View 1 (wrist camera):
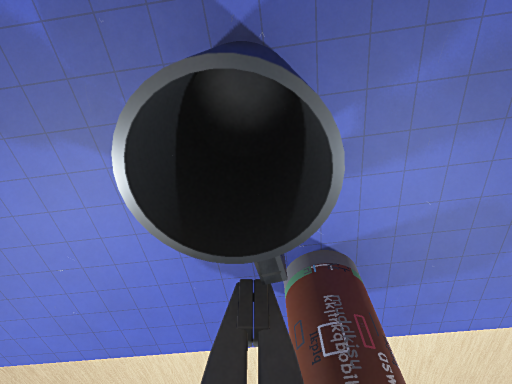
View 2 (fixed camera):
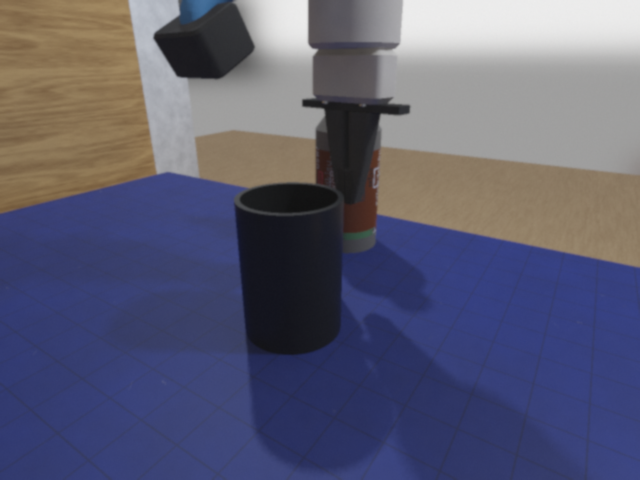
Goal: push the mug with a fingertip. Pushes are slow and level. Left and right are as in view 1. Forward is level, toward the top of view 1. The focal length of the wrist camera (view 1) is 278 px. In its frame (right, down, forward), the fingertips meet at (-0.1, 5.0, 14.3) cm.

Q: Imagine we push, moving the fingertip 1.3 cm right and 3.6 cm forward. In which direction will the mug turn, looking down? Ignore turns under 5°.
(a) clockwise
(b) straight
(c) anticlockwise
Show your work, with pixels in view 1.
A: The push goes from (253, 288) to (282, 232).
In view 1, it goes mostly up.
The center of mass is at (243, 139). Projected to the push's height, it's at (239, 166).
The push's line passes right of the center of mass.
Pushing up, right of the center of mass, turns it counterclockwise.
Answer: c

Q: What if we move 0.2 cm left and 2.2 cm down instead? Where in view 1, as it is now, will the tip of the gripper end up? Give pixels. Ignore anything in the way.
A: (251, 257)
